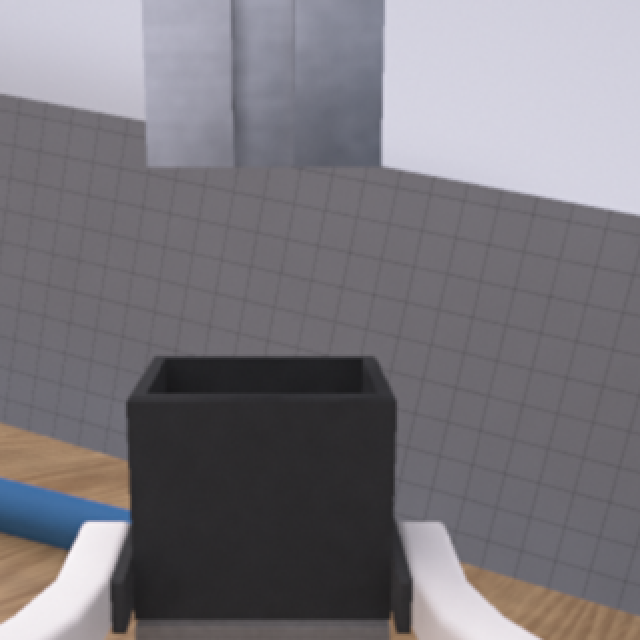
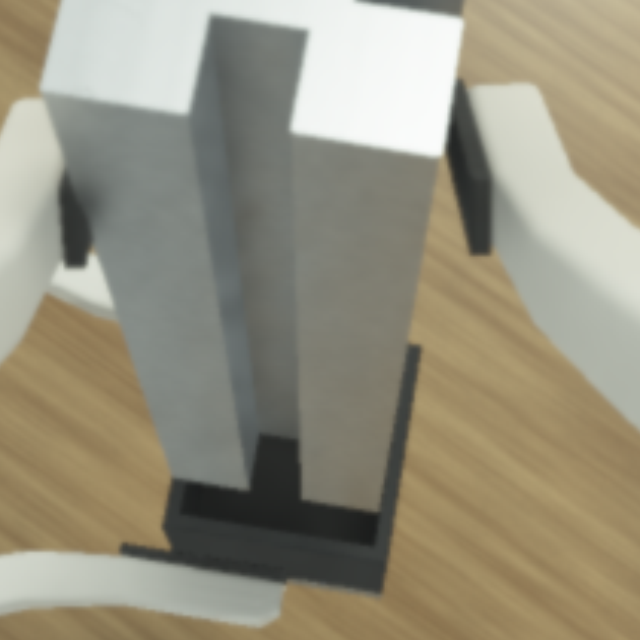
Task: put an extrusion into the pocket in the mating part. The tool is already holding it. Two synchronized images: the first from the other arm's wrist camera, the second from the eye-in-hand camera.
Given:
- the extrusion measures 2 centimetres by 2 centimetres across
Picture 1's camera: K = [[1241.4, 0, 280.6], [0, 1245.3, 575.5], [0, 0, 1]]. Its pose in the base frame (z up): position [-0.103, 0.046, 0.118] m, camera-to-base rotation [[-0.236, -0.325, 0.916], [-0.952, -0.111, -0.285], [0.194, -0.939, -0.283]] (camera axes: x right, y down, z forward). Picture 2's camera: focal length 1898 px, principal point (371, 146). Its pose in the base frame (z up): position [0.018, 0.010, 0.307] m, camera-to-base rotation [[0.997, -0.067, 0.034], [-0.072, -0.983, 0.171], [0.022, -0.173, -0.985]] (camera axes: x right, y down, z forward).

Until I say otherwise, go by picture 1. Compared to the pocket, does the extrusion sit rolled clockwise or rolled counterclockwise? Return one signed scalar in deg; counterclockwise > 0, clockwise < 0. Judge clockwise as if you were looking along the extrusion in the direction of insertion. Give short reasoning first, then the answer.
Across its leading end, its midline runs from (157, 166) to (372, 166)
Matched to the pocket, that would run from (157, 166) to (372, 166)
So it's rolled about 0°
Final answer: 0
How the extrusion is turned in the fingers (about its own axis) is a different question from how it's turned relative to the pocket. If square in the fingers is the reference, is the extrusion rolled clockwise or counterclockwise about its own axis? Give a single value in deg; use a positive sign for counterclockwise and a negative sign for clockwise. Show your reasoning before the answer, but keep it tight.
Across its leading end, its midline runs from (157, 166) to (372, 166)
Square in the fingers, that would run from (157, 166) to (369, 166)
So it's rolled about 12° clockwise
Final answer: -12
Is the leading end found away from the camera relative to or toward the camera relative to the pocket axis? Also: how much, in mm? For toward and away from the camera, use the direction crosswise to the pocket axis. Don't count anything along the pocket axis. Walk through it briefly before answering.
Picture 1: leading end at (265, 166), pocket at (263, 374)
Picture 2: leading end at (293, 393), pocket at (294, 433)
Let g be the gap along the axis, d the offset away from picture 1's camera, and s the offset to the right in picture 1
s ≈ 0.3 mm
In picture 1 it looks 19.0 mm out along the axis: 0.99 g + 0.16 d = 19.0
In picture 2 it looks 0.2 mm across the axis (right is positive): 0.97 d - 0.23 s = 0.2
Solving: g = 19.1 mm, d = 0.3 mm
Final answer: away, 0.3 mm
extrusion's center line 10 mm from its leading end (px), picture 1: (264, 49)
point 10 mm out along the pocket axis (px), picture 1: (262, 269)
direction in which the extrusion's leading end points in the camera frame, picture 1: [0.00, 0.95, 0.31]
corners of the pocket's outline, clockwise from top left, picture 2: (217, 325), (405, 356), (375, 547), (179, 514)
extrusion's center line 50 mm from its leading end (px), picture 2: (287, 226)
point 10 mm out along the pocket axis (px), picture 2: (292, 412)
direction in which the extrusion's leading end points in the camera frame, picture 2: [-0.03, 0.36, 0.93]
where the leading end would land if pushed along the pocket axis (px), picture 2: (296, 436)
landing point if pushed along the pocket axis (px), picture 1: (265, 374)
